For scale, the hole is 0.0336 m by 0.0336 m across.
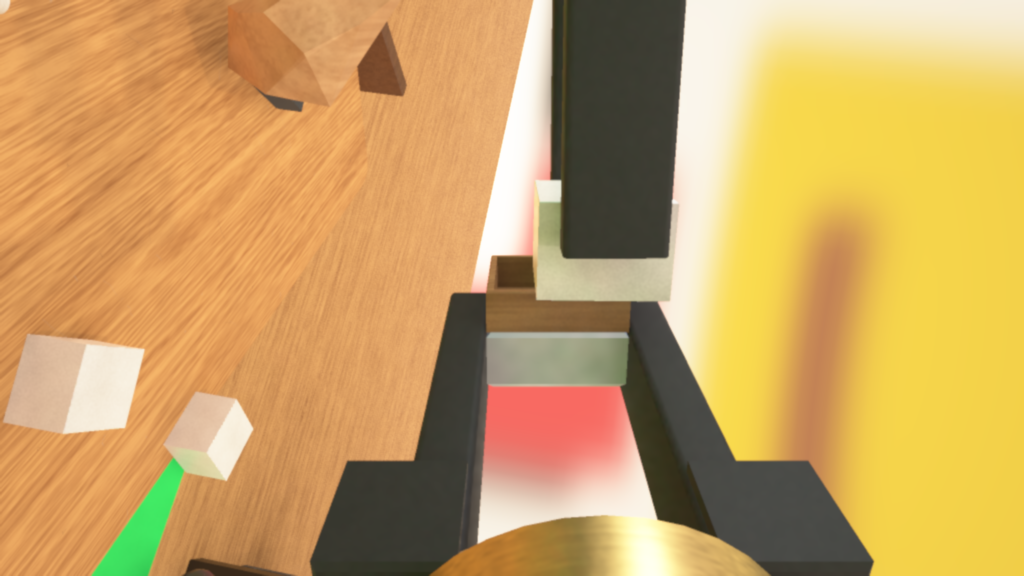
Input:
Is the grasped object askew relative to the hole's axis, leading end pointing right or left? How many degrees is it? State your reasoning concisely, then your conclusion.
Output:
Leading end at [595, 280]
10 mm back along its center line: [597, 244]
If it were straight, that would be at [596, 244]
The difference has a component of 0.5 px right
At about 3.79 px/mm, that's 0.5 / 3.79 = 0.1 mm
Its rear end leans asin(0.1 / 10) = 1° that way, so its leading end points left
=> Left, 1 degree

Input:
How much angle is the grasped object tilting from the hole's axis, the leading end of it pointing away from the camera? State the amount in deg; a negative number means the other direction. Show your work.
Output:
Leading end at [595, 280]
10 mm back along its center line: [597, 244]
If it were straight, that would be at [596, 244]
The difference has a component of 0.1 px toward the camera
At about 0.91 px/mm, that's 0.1 / 0.91 = 0.1 mm
Its rear end leans asin(0.1 / 10) = 1° that way, so its leading end points away from the camera
=> +1

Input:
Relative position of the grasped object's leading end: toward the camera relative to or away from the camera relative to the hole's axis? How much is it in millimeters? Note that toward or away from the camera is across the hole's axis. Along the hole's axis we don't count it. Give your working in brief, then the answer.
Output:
Leading end at [595, 280], hole at [554, 271]
Gap along the axis ≈ 0.5 mm
Pushed straight in, it lands at [595, 282]
Its miss has a component of 9.9 px toward the camera
Scale that way ≈ 1.03 px/mm
Offset = 9.9 / 1.03 = 9.6 mm
=> Toward, 9.6 mm

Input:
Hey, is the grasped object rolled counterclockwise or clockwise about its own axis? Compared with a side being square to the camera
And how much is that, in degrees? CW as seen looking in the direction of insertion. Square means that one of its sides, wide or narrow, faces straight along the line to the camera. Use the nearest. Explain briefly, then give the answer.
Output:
Across its leading end, its midline runs from [534, 280] to [655, 281]
Square to the camera, that would run from [534, 277] to [657, 284]
So it's rolled about 8° counterclockwise
=> Counterclockwise, 8 degrees

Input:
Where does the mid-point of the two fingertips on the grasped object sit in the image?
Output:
[600, 231]

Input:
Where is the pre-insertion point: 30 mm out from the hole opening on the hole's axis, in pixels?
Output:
[556, 165]

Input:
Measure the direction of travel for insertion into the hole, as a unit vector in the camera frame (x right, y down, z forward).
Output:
[0.00, 0.95, 0.31]

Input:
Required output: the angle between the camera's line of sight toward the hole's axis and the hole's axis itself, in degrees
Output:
74 degrees

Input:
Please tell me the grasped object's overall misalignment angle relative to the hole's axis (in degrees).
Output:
1 degree
